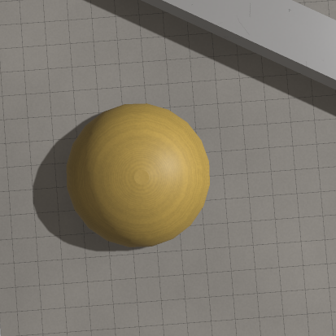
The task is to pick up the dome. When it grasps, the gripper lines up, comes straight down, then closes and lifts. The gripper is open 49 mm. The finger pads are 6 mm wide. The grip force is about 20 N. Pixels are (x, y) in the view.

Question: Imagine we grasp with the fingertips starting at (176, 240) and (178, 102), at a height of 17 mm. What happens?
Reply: It slips out of the fingers as they lift.
